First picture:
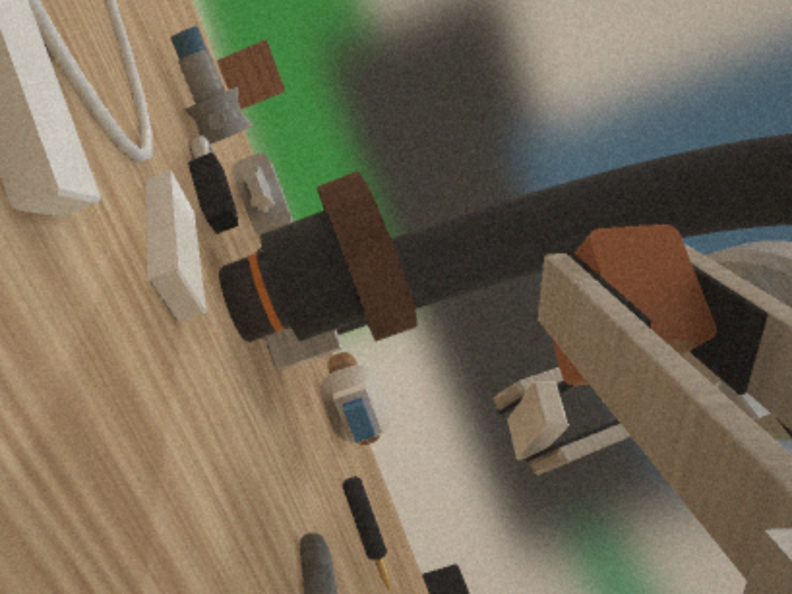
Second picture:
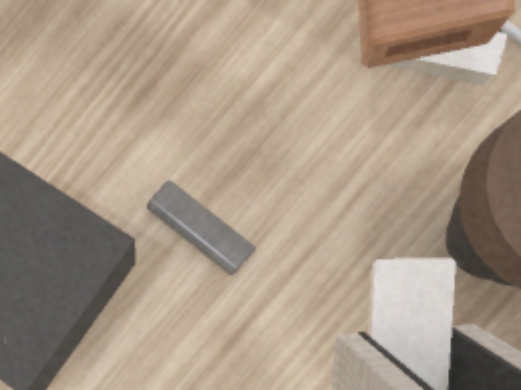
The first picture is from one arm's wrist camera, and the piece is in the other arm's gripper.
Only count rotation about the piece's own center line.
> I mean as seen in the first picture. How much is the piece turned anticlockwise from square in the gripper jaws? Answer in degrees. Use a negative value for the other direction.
-19
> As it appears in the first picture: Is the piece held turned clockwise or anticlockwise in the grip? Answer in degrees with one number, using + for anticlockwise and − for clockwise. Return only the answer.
-19
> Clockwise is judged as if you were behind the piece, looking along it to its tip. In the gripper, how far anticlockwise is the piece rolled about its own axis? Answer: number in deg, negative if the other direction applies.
+19
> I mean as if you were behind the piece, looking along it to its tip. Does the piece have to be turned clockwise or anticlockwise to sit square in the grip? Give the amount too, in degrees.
19° clockwise
